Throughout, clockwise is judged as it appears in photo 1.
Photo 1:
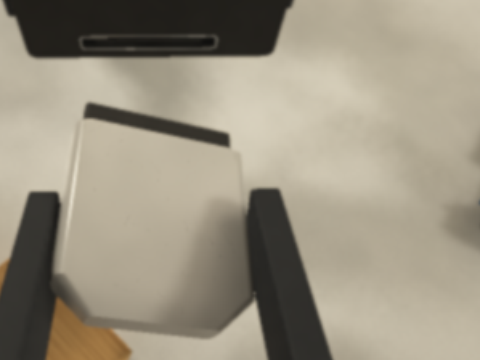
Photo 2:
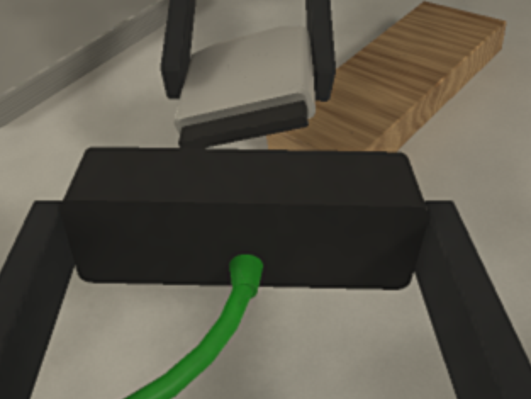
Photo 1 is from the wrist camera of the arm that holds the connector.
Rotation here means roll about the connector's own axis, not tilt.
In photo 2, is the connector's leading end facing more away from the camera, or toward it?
toward
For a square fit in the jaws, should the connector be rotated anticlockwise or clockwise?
anticlockwise
